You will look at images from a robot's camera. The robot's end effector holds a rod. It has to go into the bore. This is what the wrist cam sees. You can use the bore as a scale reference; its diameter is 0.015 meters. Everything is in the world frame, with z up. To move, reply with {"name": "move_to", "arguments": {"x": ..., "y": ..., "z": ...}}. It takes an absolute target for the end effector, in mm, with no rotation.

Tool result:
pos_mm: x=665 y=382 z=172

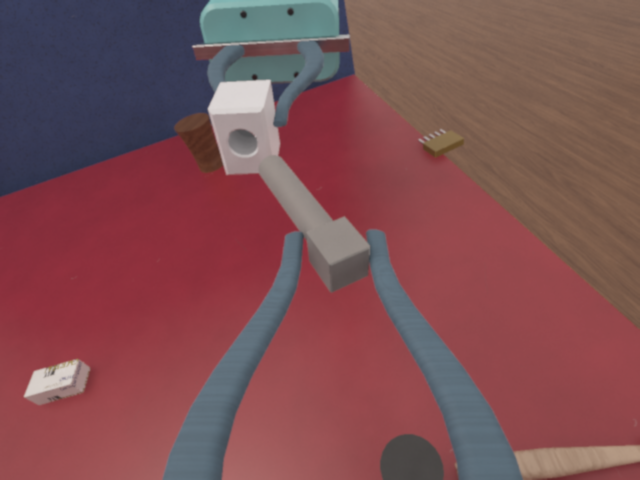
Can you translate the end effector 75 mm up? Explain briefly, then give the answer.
Now at x=665 y=382 z=172
Move by x=0 y=0 z=75
x: 665 + 0 = 665
y: 382 + 0 = 382
z: 172 + 75 = 247
Final answer: {"name": "move_to", "arguments": {"x": 665, "y": 382, "z": 247}}
